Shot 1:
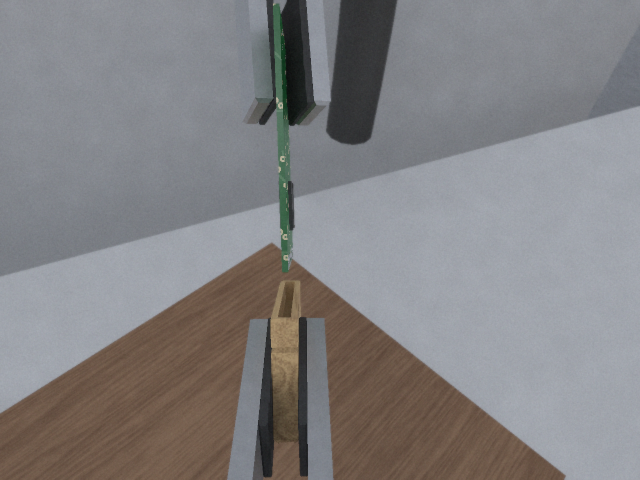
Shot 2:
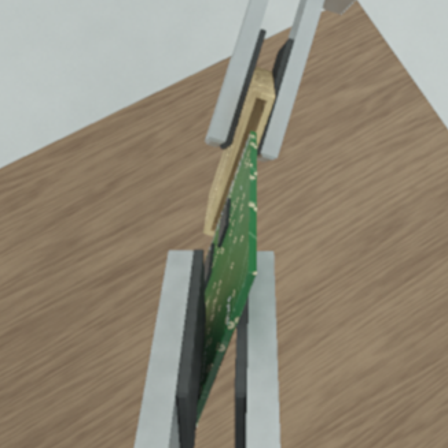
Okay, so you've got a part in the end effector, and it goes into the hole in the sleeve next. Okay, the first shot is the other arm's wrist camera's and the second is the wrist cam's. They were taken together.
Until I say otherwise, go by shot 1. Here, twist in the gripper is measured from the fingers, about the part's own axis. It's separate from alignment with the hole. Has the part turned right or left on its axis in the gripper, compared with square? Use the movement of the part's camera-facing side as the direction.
Left
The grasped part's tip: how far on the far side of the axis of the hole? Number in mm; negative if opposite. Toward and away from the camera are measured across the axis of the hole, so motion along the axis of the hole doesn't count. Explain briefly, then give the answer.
Shot 1: tip at (288, 263), hole at (287, 296)
Shot 2: tip at (230, 197), hole at (237, 167)
Let g be the gap along the axis, d the offset away from shot 1's camera, and s the offset to the right in shot 1
s ≈ 0.4 mm
In shot 1 it looks 9.8 mm out along the axis: 0.97 g + 0.24 d = 9.8
In shot 2 it looks 8.3 mm out along the axis: 0.36 g + 0.91 d - 0.19 s = 8.3
Solving: g = 8.7 mm, d = 5.8 mm
=> 5.8
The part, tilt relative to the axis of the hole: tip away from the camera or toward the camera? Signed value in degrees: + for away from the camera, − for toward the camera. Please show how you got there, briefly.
If it were straight, the part would be seen about 80° from end-on
It's seen about 83° from end-on
Its tail end leans 83 - 80 = 3° away from the camera, so its tip points toward the camera
=> -3
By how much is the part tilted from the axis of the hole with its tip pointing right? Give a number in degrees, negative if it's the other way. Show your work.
Tip at (288, 263)
50 mm back along its center line: (282, 92)
If it were straight, that would be at (284, 90)
The difference has a component of 2.2 px left
At about 3.49 px/mm, that's 2.2 / 3.49 = 0.6 mm
Its tail end leans asin(0.6 / 50) = 1° that way, so its tip points right
=> 1
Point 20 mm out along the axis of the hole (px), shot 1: (286, 227)
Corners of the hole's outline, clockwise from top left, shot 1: (285, 281), (295, 281), (290, 317), (277, 317)
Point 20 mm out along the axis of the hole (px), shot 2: (236, 196)
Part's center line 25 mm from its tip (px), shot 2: (226, 244)
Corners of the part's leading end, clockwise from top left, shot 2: (250, 130), (256, 132), (211, 258), (205, 257)
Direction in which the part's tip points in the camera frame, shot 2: [-0.02, -0.38, 0.93]
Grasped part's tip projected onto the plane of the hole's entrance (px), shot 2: (231, 185)
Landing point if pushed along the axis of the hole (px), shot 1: (289, 292)
